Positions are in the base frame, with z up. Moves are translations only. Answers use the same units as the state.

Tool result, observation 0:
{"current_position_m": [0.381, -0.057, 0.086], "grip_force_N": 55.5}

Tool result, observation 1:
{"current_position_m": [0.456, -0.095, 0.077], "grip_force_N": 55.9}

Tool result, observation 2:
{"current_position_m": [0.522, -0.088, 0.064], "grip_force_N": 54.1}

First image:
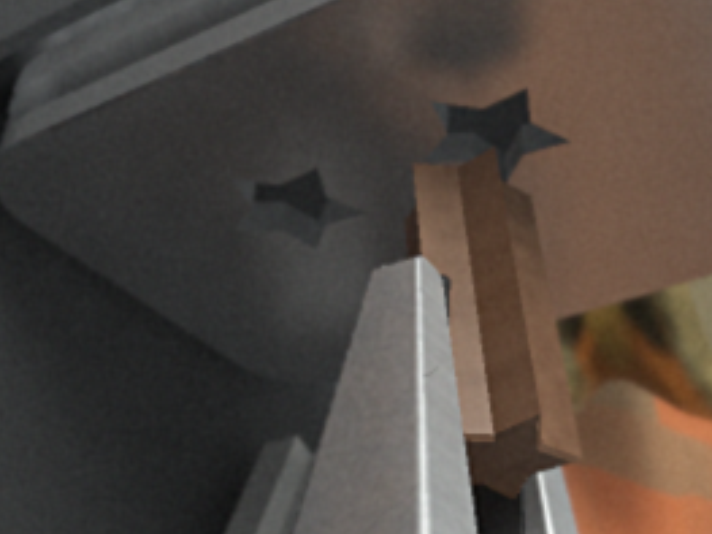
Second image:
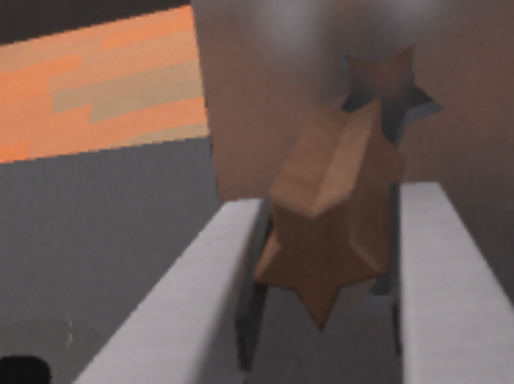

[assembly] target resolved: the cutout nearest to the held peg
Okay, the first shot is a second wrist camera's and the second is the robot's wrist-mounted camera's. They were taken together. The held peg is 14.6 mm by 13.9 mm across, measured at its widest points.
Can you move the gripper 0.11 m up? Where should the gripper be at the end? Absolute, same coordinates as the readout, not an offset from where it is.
[0.522, -0.088, 0.174]
